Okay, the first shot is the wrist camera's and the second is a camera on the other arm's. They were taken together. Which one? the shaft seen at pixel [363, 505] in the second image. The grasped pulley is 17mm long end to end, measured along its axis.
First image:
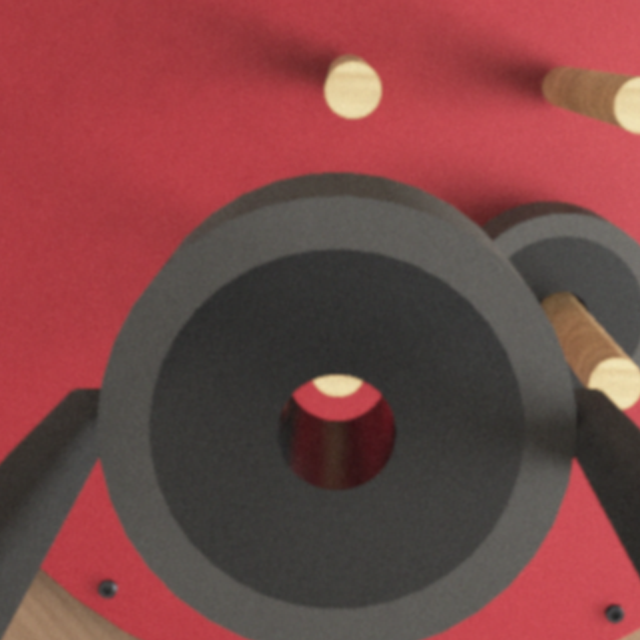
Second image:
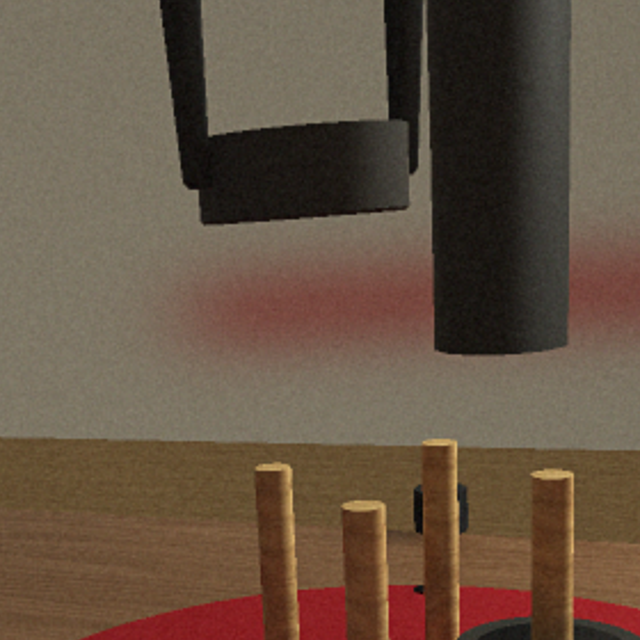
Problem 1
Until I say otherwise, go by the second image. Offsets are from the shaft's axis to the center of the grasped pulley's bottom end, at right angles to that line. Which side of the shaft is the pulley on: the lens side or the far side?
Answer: the far side
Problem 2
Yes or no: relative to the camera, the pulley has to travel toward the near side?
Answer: Yes
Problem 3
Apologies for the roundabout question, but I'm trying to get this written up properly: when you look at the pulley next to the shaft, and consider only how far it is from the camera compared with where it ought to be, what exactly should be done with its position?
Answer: Move it closer to the camera
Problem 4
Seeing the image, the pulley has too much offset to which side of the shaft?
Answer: The left
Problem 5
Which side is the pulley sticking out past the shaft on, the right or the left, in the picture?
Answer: left
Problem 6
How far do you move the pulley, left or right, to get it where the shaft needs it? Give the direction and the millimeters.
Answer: 9.9 mm right
